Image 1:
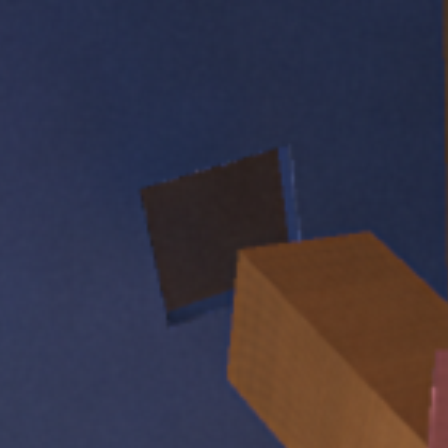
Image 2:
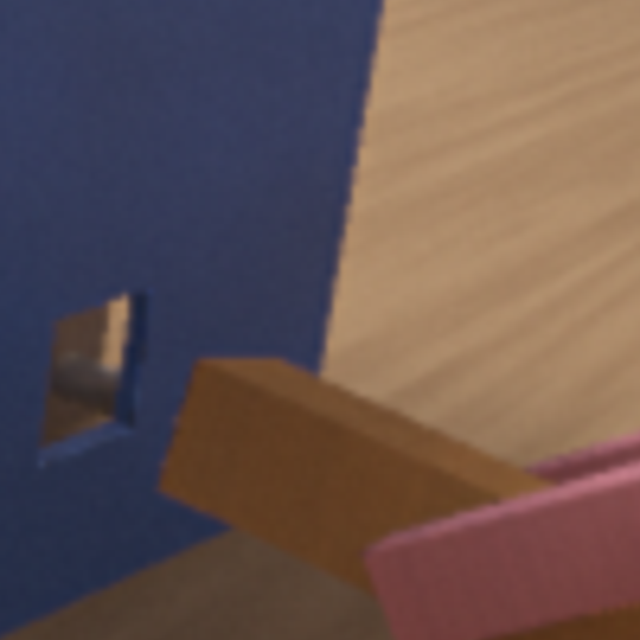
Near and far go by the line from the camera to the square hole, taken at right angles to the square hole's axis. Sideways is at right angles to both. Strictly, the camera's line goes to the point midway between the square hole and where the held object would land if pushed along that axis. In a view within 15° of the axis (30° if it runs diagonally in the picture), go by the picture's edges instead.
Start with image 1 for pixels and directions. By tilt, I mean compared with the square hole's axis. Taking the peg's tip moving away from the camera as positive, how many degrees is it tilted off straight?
-3.3°
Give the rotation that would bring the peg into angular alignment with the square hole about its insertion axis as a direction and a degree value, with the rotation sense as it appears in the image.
anticlockwise 12.3 deg
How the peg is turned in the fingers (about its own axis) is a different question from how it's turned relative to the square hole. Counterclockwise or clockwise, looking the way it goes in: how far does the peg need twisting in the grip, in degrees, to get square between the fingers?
counterclockwise, 12.6 degrees
